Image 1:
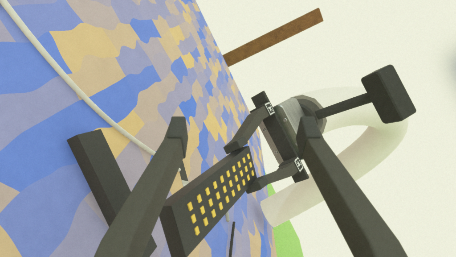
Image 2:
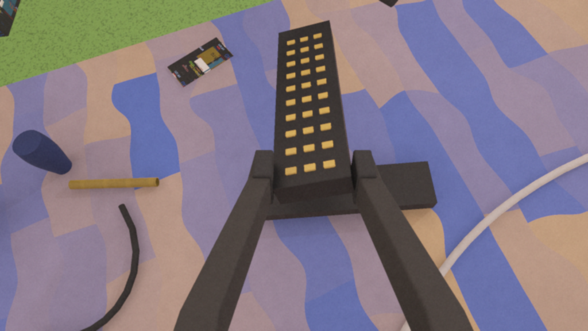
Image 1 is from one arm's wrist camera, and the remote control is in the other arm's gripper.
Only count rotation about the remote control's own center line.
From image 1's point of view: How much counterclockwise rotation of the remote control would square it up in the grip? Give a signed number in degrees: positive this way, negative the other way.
15
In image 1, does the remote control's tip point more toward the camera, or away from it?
Toward
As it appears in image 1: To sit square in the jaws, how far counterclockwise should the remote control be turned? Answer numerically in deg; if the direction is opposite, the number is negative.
15
